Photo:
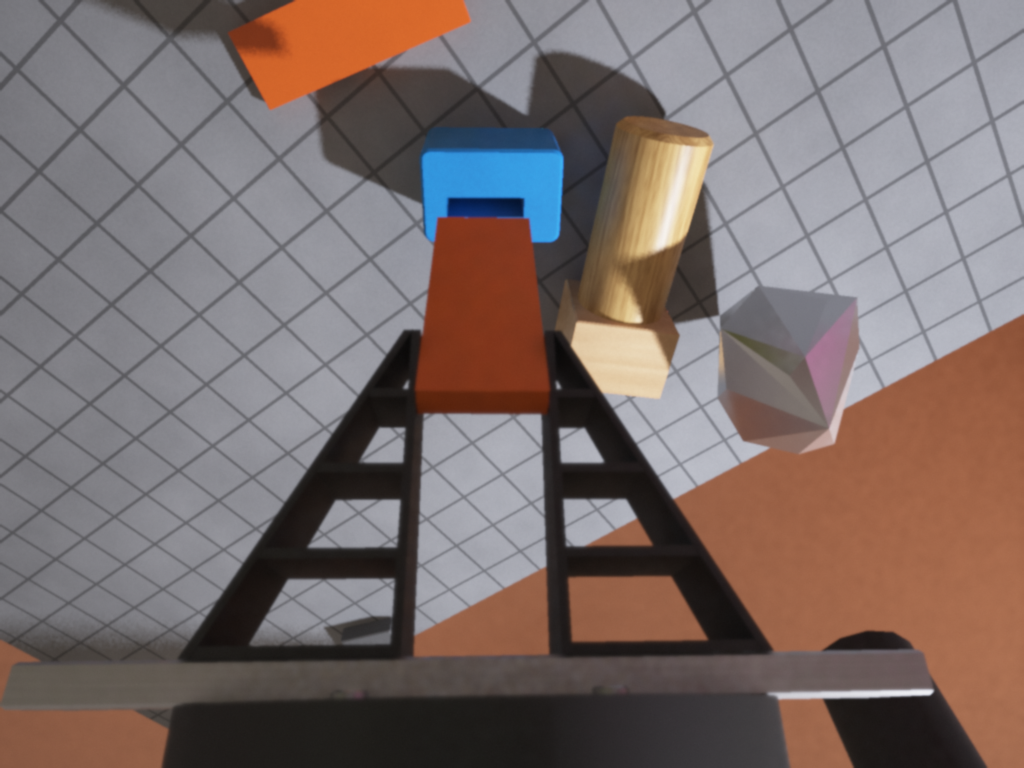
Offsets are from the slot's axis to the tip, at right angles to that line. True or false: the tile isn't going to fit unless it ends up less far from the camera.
False

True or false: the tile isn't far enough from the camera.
True

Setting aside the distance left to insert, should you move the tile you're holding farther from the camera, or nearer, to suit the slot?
Farther

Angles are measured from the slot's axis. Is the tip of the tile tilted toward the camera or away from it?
toward
